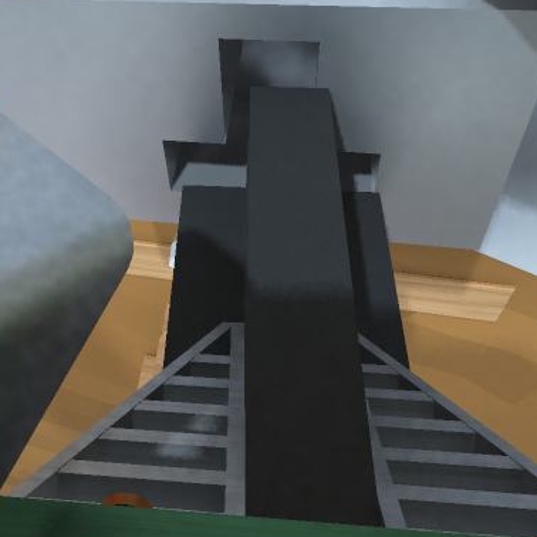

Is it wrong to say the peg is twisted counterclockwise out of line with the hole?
Yes

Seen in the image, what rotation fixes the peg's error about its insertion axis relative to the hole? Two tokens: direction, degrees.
anticlockwise 3

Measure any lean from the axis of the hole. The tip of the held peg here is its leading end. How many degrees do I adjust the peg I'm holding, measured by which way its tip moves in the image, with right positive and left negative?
5°

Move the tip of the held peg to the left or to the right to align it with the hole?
left

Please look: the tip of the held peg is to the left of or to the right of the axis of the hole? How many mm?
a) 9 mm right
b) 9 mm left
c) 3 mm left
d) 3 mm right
d

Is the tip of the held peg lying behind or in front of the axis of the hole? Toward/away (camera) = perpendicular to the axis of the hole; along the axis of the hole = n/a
behind

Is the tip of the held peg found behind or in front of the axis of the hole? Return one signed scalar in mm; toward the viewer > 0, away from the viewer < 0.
-7

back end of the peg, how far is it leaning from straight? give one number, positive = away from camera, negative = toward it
-3°

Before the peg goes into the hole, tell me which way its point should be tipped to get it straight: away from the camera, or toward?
Toward
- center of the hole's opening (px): [268, 128]
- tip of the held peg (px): [281, 161]
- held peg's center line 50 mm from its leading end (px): [290, 399]
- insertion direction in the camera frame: [0.18, -0.72, 0.67]
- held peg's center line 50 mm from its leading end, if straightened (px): [258, 404]
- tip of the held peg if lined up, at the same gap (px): [267, 134]
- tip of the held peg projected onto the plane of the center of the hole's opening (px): [282, 154]
